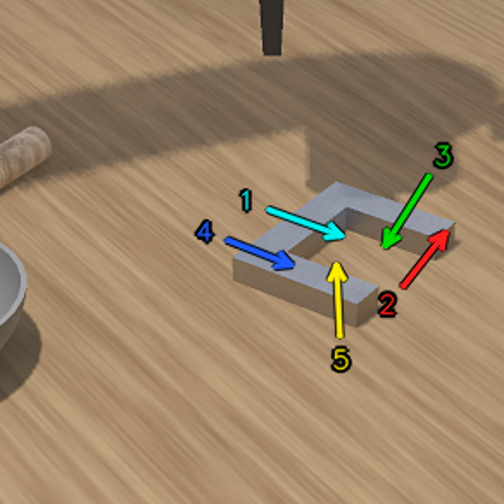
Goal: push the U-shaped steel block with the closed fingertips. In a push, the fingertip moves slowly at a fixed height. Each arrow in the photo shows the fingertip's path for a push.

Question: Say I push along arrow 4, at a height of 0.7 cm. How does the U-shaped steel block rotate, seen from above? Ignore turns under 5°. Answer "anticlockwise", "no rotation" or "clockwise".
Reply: anticlockwise
